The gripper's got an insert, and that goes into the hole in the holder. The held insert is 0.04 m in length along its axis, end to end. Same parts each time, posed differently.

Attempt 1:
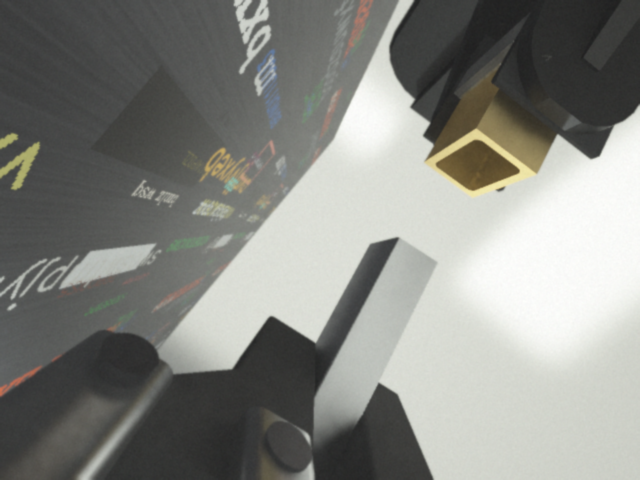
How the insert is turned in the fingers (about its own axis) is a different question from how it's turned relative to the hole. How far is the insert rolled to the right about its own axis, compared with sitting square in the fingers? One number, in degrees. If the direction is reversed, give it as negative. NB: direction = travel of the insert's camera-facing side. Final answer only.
0.0
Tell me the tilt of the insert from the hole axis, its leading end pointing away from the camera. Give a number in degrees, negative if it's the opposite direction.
-0.8
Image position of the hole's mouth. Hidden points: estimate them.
(474, 167)
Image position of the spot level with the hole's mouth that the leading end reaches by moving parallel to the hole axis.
(455, 158)

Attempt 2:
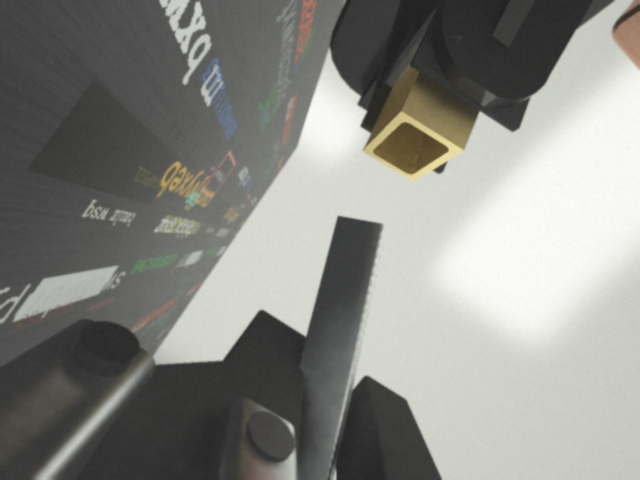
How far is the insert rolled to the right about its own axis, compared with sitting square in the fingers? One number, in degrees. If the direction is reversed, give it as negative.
-26.5
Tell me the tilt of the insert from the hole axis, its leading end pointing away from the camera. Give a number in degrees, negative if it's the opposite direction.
3.1
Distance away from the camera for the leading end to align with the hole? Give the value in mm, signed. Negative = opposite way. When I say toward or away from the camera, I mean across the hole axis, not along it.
-2
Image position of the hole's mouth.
(408, 151)
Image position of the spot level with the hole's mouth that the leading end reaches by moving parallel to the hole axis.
(397, 153)

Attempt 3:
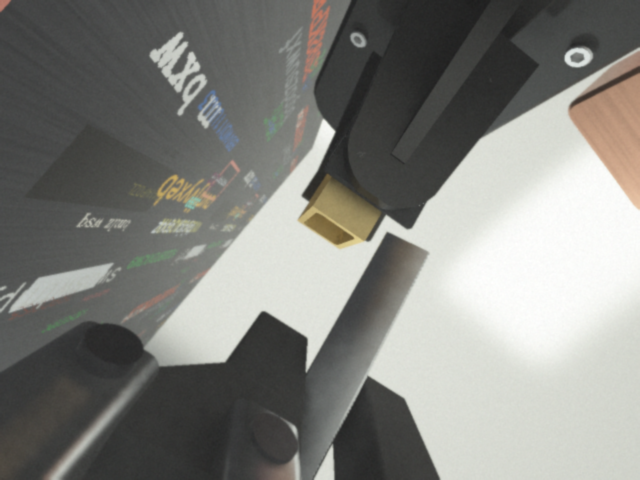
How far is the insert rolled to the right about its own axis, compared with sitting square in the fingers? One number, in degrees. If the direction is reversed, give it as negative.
-23.4
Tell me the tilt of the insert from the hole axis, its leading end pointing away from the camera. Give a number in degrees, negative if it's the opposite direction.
5.0
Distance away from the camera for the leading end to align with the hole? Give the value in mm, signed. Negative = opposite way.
13
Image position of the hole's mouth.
(327, 230)
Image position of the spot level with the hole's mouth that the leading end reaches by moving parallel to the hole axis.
(405, 251)

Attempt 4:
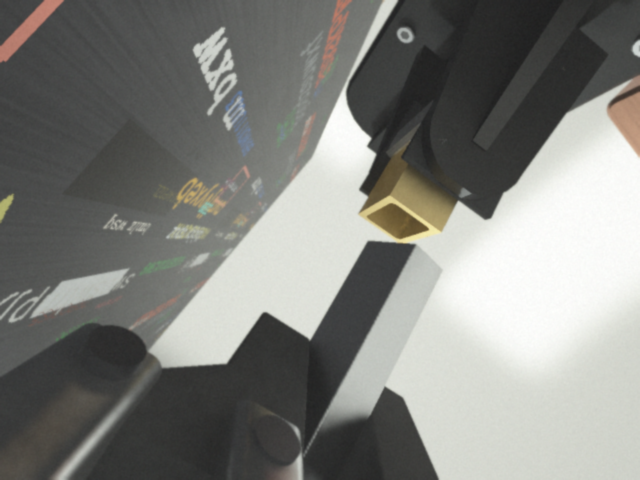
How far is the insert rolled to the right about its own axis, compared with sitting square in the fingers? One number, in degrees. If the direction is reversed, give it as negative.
19.0
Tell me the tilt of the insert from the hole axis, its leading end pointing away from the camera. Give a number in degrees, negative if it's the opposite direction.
0.1
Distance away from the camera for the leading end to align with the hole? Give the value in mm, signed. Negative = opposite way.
10
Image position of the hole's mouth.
(395, 222)
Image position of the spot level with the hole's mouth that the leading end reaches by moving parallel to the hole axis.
(427, 211)

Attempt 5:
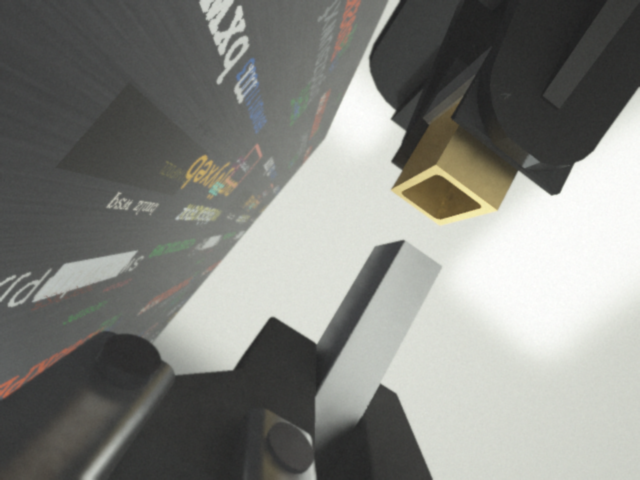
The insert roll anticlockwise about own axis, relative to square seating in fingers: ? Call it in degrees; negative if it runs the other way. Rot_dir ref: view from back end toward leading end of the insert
0.0
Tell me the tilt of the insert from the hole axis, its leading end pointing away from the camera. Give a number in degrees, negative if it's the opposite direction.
0.0
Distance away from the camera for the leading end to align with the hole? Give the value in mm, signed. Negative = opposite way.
0
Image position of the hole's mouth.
(438, 199)
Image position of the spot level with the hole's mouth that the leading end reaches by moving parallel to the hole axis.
(438, 199)

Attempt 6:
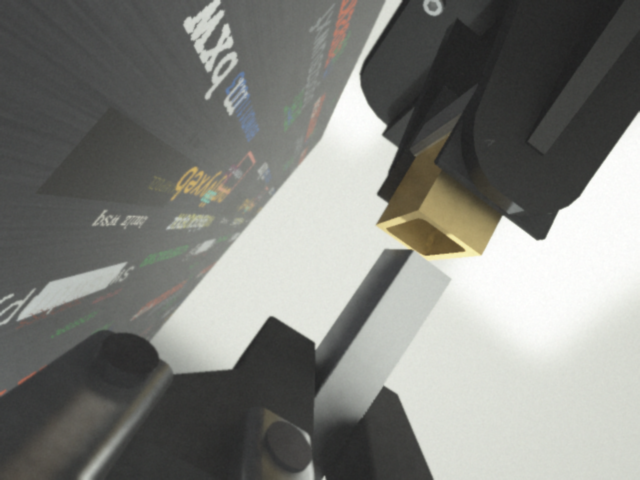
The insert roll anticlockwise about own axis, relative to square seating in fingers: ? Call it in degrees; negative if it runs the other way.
0.1
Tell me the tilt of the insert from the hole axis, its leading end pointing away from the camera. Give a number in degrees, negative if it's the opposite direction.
-4.5
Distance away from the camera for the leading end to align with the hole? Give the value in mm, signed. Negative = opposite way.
2
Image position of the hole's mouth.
(422, 239)
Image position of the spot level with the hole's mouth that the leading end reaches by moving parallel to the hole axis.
(429, 237)

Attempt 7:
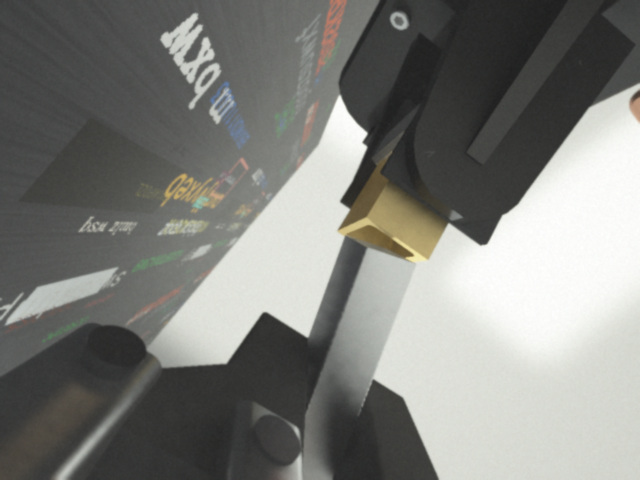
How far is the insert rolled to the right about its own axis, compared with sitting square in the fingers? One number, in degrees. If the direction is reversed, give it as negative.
4.5
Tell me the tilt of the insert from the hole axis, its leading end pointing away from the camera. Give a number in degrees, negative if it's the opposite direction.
-19.0
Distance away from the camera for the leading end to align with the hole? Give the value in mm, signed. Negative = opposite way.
10
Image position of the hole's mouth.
(377, 244)
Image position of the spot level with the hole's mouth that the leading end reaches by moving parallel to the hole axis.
(390, 227)

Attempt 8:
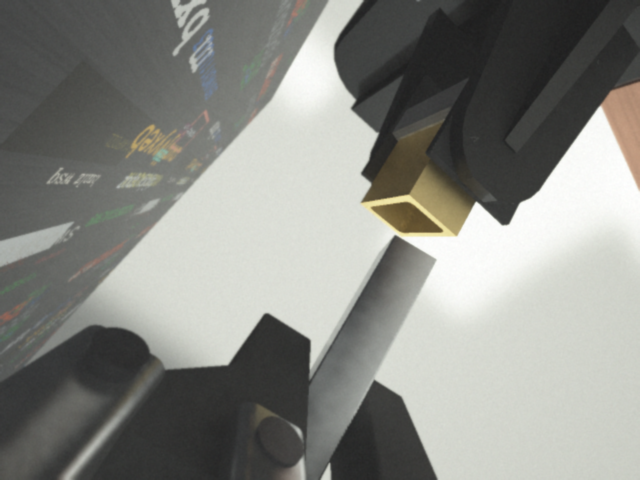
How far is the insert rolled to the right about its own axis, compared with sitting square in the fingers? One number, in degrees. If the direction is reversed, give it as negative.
-13.3
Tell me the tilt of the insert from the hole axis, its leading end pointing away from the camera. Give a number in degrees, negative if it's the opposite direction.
3.9
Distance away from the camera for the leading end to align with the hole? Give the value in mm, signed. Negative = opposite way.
4
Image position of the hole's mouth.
(404, 218)
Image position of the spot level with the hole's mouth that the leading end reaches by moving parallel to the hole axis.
(426, 219)
